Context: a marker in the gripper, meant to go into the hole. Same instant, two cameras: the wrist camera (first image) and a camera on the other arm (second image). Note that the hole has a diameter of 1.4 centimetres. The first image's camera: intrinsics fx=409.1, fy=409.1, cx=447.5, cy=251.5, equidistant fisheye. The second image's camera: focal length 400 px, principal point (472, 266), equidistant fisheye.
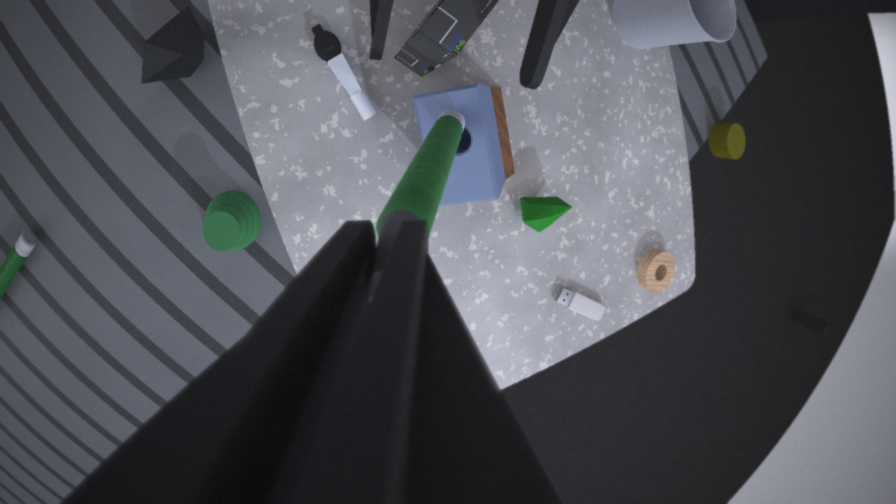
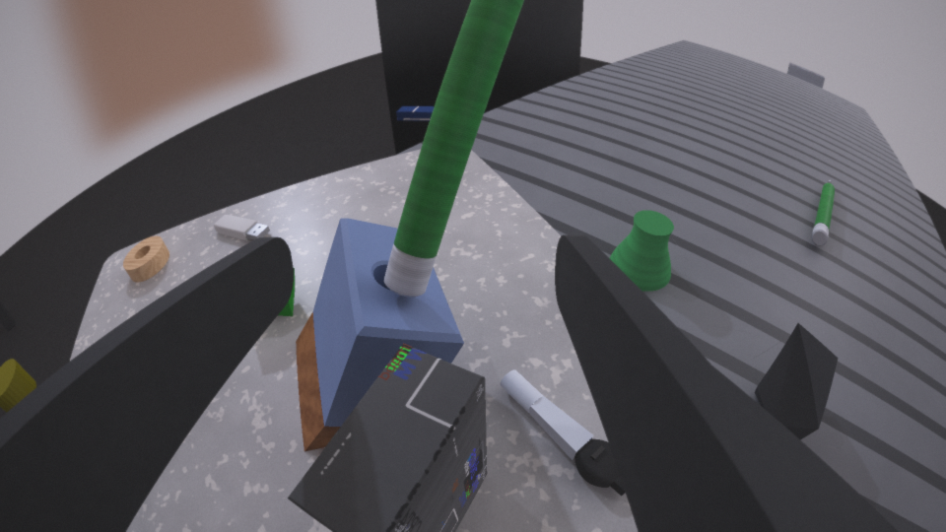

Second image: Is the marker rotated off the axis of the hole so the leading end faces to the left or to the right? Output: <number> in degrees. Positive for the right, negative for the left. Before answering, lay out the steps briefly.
Leading end at (404, 287)
50 mm back along its center line: (453, 127)
If it were straight, that would be at (474, 140)
The difference has a component of 25.1 px to the left
At about 3.83 px/mm, that's 25.1 / 3.83 = 6.6 mm
Its back end leans asin(6.6 / 50) = 8° that way, so its leading end points to the right
Answer: +8
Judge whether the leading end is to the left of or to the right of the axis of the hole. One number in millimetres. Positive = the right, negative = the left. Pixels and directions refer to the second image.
+4.3
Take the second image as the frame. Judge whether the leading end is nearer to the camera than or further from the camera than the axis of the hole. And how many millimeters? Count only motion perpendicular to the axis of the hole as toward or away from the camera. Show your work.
Leading end at (404, 287), hole at (394, 276)
Gap along the axis ≈ 3.2 mm
Pushed straight in, it lands at (400, 295)
Its miss has a component of 14.8 px nearer to the camera
Scale that way ≈ 1.85 px/mm
Offset = 14.8 / 1.85 = 8.0 mm
Answer: nearer, 8.0 mm
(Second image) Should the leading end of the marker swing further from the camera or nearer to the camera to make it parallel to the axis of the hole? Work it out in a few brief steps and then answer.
If it were straight, the marker would be seen about 54° from end-on
It's seen about 63° from end-on
Its back end leans 63 - 54 = 9° further from the camera, so its leading end points nearer to the camera
Answer: further
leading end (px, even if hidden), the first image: (451, 122)
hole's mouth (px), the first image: (456, 139)
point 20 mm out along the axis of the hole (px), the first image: (448, 143)
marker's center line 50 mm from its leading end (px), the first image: (436, 154)
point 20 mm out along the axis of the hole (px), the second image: (416, 226)
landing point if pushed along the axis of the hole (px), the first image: (452, 121)
